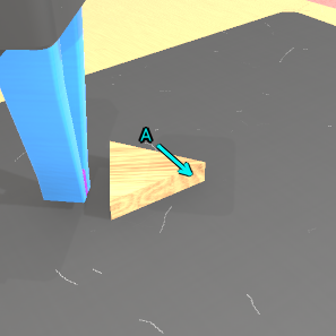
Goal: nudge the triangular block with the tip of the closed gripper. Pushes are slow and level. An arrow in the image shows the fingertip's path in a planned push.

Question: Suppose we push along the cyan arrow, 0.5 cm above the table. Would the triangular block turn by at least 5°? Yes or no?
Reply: Yes
